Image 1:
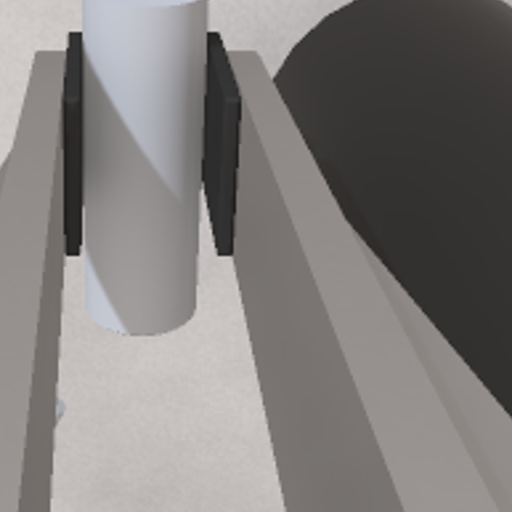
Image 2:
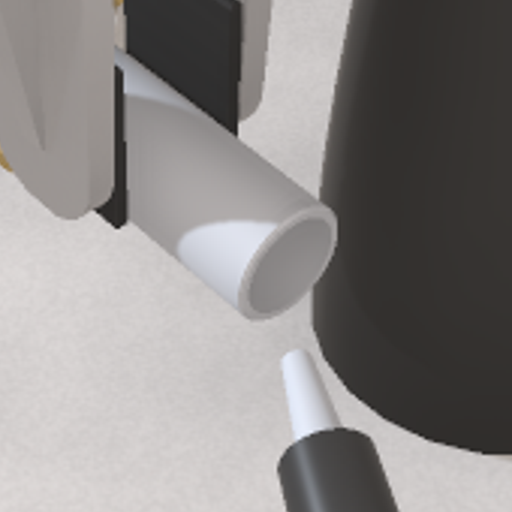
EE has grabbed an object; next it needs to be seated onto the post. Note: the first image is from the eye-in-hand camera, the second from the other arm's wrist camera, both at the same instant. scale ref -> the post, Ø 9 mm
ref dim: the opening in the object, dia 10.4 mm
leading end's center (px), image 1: (140, 305)
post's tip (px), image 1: (55, 403)
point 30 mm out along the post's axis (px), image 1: (198, 196)
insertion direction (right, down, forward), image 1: [-0.51, 0.80, 0.32]
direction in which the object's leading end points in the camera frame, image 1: [0.00, 0.92, 0.39]
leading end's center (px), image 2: (290, 266)
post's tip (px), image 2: (296, 360)
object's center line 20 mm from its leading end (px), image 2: (149, 153)
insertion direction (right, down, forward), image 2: [0.17, 0.78, -0.60]
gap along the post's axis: 14.1 mm
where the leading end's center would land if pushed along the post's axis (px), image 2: (326, 381)
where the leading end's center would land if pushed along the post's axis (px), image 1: (77, 396)
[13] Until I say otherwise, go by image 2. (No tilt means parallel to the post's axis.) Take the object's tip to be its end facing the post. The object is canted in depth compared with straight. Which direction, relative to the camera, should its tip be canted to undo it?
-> Toward the camera
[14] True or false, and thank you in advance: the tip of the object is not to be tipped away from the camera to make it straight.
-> True
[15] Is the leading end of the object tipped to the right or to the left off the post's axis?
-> right
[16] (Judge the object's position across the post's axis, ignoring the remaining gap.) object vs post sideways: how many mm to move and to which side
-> 1.9 mm, left
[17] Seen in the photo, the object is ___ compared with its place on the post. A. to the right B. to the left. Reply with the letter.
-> A
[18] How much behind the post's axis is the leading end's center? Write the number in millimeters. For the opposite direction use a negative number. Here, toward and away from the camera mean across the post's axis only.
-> 3.8
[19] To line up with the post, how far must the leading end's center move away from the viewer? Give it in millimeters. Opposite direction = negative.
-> -3.8
